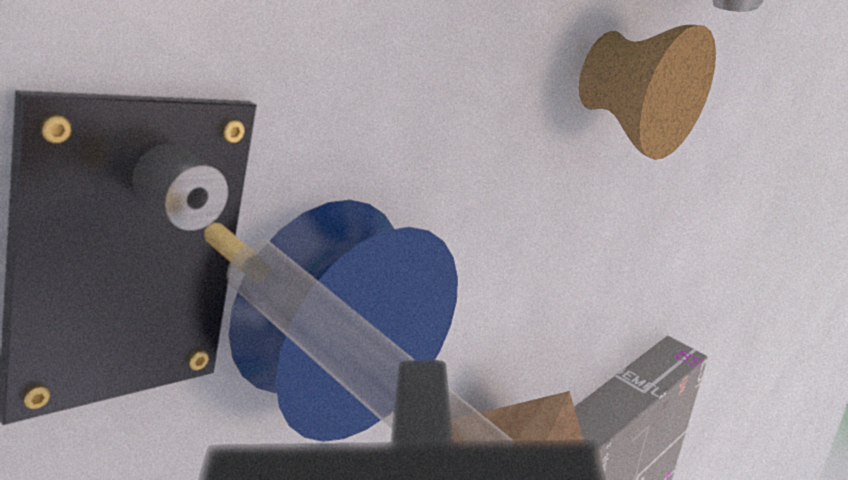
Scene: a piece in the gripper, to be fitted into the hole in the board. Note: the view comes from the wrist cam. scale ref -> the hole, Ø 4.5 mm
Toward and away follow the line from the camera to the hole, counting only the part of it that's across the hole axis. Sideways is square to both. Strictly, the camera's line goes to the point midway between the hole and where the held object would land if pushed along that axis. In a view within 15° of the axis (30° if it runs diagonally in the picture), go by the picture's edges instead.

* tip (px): (211, 230)
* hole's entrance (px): (197, 198)
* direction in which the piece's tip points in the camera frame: [-0.72, -0.51, 0.47]
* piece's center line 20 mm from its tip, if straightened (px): (275, 276)
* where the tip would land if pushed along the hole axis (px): (194, 218)
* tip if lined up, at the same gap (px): (215, 210)
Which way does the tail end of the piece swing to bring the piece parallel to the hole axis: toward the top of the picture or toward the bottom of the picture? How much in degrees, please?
4 deg up
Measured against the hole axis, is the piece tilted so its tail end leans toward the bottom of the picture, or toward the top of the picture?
down
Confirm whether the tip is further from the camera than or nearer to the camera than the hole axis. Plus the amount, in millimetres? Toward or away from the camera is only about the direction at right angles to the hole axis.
2 mm further
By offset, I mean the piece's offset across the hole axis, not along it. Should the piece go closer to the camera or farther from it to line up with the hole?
Closer
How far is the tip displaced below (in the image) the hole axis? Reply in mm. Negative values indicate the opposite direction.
3
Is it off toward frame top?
No
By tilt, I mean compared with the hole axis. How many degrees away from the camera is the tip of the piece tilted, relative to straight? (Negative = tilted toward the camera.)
-10°
